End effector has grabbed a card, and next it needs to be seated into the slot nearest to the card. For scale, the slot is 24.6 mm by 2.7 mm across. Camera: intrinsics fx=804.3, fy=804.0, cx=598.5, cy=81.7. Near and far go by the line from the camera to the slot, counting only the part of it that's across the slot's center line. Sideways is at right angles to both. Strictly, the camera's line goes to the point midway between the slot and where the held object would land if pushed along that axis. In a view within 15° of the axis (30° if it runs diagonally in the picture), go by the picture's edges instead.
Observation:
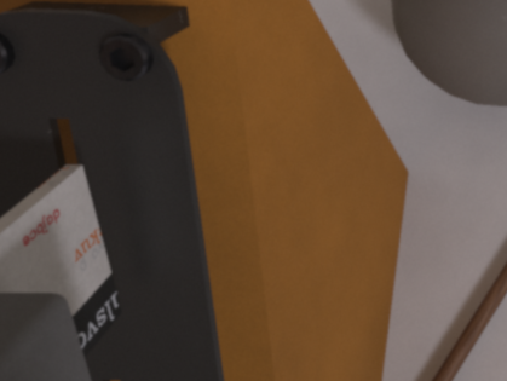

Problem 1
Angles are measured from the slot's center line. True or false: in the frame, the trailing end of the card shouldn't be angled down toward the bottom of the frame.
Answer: True
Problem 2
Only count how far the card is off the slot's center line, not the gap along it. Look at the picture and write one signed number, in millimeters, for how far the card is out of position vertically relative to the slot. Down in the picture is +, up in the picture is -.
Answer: +6.2 mm
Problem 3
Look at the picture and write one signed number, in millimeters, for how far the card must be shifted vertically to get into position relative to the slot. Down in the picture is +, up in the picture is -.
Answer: -6.2 mm
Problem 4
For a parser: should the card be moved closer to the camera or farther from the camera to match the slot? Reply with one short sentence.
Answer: It should be moved farther from the camera.
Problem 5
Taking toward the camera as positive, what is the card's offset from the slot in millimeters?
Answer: 1.4 mm
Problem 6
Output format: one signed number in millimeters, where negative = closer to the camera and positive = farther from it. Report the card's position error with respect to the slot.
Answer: -1.4
